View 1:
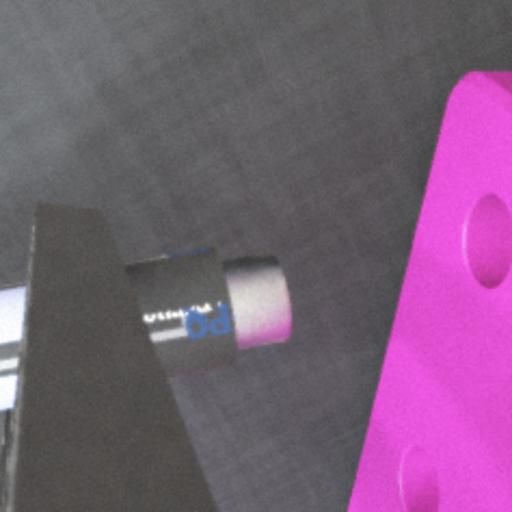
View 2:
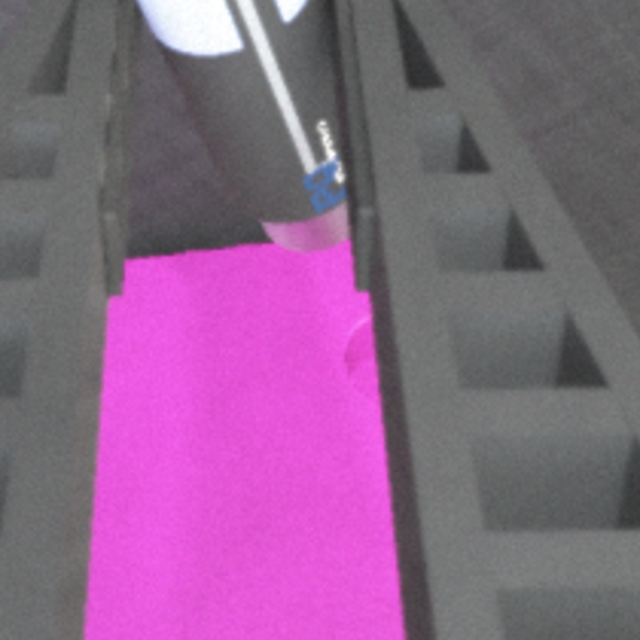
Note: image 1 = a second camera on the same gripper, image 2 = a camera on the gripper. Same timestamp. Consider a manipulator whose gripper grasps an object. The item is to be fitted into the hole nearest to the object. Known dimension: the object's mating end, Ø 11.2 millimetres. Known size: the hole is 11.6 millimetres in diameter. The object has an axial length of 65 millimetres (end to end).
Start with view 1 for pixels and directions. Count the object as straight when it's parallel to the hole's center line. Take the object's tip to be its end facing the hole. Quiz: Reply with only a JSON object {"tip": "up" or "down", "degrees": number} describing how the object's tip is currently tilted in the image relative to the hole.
{"tip": "up", "degrees": 9}

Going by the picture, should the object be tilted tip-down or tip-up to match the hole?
tip-down

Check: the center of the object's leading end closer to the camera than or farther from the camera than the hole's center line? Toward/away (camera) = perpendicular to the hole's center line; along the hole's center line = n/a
Farther

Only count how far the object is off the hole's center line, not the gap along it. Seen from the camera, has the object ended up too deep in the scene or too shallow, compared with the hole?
Too deep

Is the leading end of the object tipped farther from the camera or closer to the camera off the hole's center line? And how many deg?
Closer, 7°

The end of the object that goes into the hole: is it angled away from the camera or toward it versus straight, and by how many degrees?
Toward the camera, 7°

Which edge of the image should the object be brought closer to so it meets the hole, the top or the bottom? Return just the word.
top

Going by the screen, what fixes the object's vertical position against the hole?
Bring it higher
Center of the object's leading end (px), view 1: (278, 295)
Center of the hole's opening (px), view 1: (487, 241)
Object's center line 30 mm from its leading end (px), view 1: (41, 339)
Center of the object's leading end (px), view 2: (317, 208)
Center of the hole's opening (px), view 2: (397, 354)
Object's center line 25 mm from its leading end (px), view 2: (245, 31)
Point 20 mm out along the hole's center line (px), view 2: (393, 238)
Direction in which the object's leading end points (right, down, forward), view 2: [0.29, 0.74, 0.61]
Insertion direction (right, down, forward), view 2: [0.09, 0.76, 0.64]
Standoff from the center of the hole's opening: 26 mm
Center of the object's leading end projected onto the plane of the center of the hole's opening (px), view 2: (329, 360)
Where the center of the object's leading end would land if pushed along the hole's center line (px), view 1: (471, 292)
